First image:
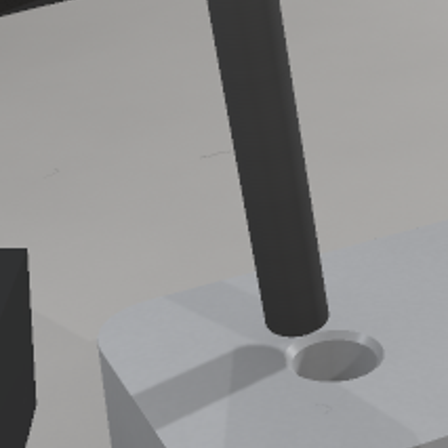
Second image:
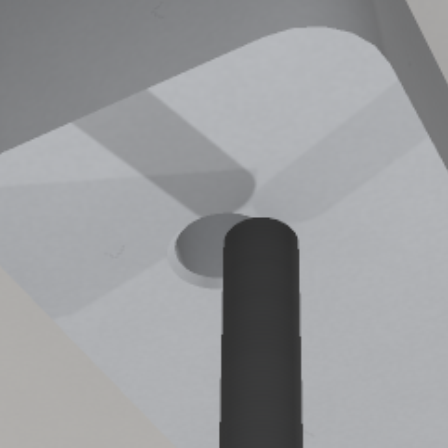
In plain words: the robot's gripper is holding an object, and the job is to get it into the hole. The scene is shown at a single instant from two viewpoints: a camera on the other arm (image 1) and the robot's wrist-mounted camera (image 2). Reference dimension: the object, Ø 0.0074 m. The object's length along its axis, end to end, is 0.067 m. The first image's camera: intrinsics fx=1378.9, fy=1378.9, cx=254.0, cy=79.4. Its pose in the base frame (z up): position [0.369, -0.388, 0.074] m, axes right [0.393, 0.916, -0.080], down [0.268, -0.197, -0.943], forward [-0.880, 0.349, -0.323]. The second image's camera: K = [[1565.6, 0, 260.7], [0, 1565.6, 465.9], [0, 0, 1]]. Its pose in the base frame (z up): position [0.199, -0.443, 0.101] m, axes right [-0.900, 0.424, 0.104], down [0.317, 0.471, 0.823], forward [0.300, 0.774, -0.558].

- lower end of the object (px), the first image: [297, 317]
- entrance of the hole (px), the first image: [334, 355]
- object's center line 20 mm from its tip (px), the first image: [271, 166]
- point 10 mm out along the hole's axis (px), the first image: [328, 276]
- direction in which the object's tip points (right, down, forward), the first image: [0.15, 0.90, 0.41]
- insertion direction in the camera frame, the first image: [0.08, 0.94, 0.32]
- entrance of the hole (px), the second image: [223, 252]
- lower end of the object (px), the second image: [261, 245]
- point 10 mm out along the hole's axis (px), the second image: [232, 328]
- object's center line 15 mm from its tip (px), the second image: [261, 358]
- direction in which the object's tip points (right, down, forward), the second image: [0.00, -0.79, 0.62]
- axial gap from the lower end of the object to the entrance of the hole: 3.0 mm
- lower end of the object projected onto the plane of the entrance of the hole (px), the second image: [258, 222]
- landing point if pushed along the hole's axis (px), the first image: [299, 341]
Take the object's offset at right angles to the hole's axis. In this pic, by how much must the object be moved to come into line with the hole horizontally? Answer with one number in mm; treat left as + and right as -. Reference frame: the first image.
-3.9 mm
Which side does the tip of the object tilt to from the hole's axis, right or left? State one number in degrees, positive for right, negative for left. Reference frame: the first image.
4.2
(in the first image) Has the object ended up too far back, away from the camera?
Yes
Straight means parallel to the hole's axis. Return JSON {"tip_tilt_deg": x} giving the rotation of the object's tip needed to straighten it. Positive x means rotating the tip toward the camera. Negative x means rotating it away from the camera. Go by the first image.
{"tip_tilt_deg": 5.8}
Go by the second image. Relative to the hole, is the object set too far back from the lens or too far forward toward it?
Too far forward toward the lens, 3.7 mm.
